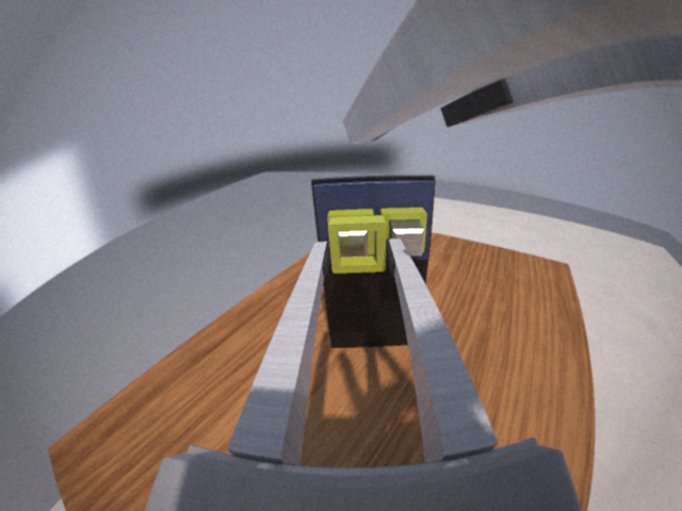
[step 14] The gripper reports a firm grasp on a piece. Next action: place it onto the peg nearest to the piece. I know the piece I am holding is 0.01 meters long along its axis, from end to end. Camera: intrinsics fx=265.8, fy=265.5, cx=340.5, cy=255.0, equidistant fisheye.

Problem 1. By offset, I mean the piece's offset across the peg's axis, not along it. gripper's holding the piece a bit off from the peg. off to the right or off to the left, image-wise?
to the right
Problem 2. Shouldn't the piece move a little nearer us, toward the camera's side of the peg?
No
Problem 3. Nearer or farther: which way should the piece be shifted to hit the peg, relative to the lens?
Farther
